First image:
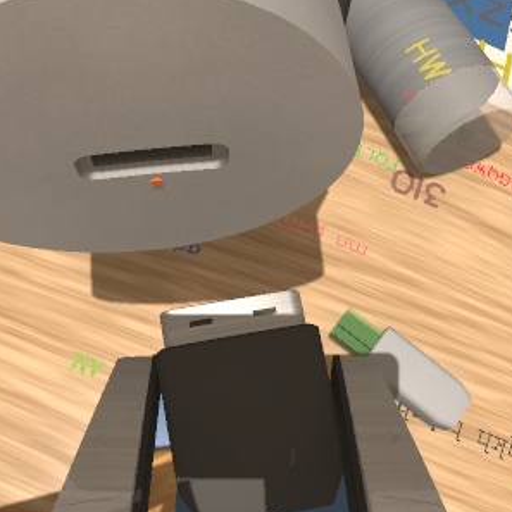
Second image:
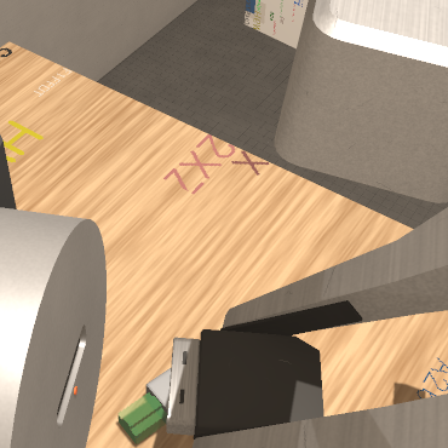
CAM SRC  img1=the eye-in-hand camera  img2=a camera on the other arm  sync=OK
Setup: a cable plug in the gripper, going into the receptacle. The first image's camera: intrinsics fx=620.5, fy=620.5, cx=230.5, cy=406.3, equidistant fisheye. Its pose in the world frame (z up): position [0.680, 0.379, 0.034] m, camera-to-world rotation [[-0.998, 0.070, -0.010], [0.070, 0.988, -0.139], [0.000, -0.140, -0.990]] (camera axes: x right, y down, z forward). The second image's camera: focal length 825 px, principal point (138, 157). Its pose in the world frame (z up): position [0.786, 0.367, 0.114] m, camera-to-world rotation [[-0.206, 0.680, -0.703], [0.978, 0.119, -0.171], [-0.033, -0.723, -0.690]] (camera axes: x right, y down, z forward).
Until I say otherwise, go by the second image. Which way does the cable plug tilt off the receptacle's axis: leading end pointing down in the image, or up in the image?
Down
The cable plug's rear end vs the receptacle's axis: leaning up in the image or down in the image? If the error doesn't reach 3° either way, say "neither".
Up
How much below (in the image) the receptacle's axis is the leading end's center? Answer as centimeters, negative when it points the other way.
-0.2
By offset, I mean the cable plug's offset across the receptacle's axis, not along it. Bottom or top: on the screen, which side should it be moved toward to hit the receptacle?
bottom
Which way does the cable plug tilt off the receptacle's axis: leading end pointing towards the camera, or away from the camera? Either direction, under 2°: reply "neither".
Towards
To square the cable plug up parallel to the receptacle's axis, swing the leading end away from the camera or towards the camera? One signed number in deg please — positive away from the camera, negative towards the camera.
3.6
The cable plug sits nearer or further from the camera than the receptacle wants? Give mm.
Further, 19 mm.
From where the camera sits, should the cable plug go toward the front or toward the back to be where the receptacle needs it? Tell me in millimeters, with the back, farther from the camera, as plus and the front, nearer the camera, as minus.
-19 mm
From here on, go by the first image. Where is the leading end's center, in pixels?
(229, 305)
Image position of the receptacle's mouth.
(152, 161)
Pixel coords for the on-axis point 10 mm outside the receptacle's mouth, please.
(153, 215)
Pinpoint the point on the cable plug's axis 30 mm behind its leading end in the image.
(260, 476)
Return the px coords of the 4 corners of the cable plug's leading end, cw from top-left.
(157, 311), (300, 287), (296, 300), (162, 322)
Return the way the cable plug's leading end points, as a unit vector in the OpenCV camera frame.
[-0.17, -0.98, 0.12]
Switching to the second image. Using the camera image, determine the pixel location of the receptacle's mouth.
(72, 374)
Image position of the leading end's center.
(170, 383)
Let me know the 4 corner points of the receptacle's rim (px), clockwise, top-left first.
(84, 320), (87, 339), (59, 433), (55, 415)
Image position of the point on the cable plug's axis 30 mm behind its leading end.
(292, 393)
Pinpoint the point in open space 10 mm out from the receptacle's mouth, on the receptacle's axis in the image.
(114, 381)
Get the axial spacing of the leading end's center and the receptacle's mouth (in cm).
2.1 cm
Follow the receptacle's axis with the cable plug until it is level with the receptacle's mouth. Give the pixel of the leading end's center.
(88, 370)
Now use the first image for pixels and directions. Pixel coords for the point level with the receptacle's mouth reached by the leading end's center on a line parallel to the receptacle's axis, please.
(221, 198)
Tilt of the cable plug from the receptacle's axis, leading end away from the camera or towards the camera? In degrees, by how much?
Towards, 0.6°
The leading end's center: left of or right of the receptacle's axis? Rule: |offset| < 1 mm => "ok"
Right
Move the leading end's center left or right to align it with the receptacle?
Left
